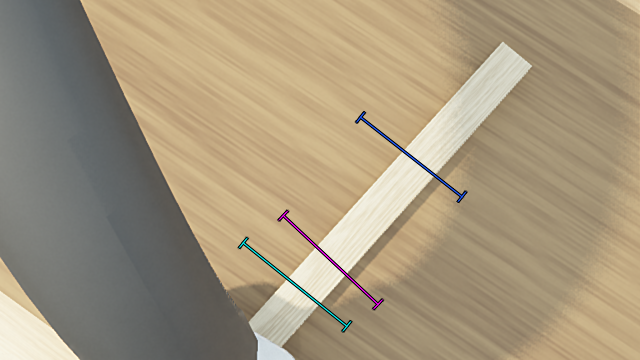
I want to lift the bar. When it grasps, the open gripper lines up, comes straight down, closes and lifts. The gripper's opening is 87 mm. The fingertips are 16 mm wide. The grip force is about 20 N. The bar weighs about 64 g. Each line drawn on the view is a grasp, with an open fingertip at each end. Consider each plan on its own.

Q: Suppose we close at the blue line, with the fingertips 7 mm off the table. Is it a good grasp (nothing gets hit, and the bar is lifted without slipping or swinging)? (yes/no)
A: yes

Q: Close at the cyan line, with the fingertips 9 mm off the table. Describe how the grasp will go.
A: It's held firmly, and lifts cleanly.
